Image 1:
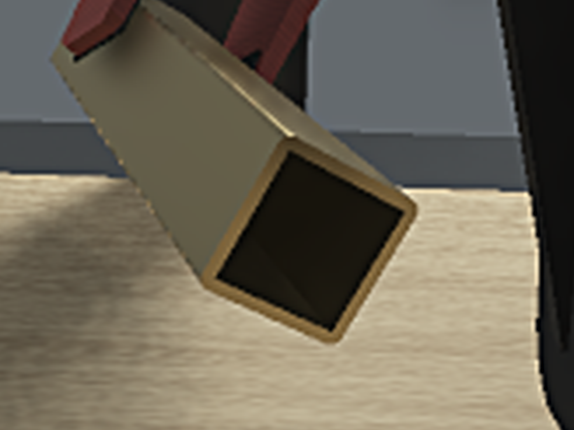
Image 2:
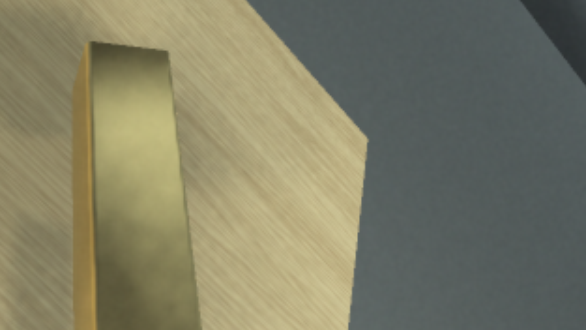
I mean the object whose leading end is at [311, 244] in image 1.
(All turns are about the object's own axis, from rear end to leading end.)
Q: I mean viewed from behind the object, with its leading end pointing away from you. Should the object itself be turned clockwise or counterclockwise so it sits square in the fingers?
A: Counterclockwise
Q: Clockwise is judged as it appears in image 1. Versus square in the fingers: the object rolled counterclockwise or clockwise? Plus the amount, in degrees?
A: Counterclockwise, 12°
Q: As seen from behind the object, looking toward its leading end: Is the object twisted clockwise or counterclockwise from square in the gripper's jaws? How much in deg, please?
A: Clockwise, 12°
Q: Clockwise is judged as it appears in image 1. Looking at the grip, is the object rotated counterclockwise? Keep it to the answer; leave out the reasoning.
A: Yes
